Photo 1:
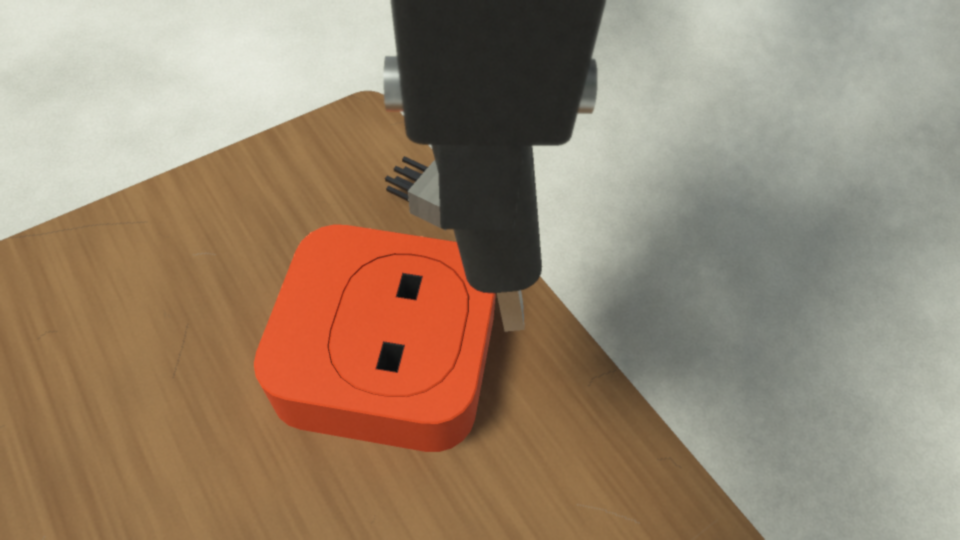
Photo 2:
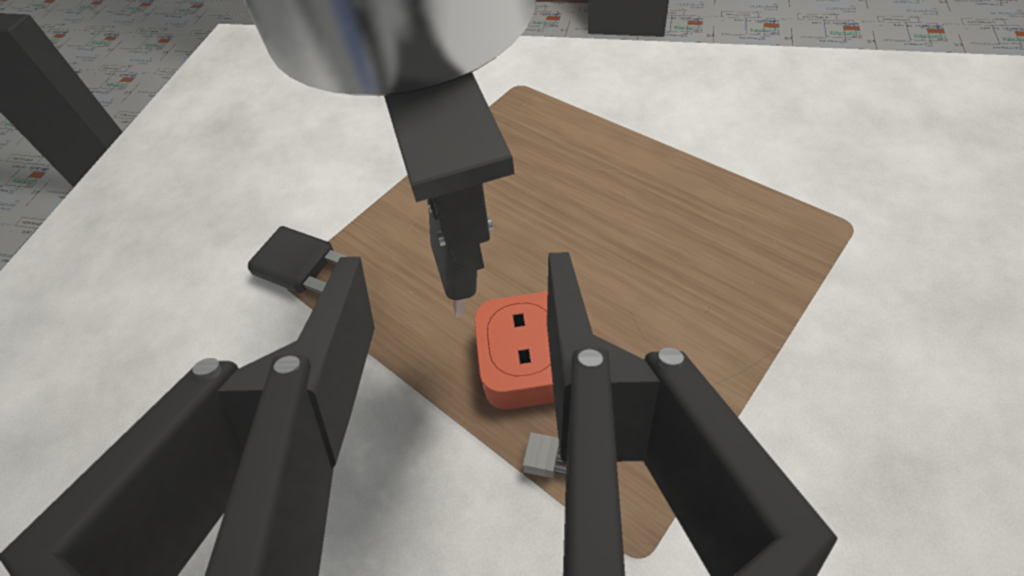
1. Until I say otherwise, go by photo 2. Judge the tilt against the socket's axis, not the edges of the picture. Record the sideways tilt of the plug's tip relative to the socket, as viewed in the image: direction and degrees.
Left, 9.6°
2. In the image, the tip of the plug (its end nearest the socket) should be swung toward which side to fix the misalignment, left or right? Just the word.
right
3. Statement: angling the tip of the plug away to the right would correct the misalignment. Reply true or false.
true
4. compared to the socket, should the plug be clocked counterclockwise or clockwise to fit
clockwise
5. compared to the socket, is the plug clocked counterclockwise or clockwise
counterclockwise
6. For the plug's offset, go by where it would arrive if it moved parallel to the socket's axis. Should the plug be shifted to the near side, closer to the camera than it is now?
Yes
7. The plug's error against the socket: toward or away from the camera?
Away
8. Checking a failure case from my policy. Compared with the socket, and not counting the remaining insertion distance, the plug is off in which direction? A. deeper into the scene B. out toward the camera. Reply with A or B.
A
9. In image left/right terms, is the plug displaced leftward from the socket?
Yes
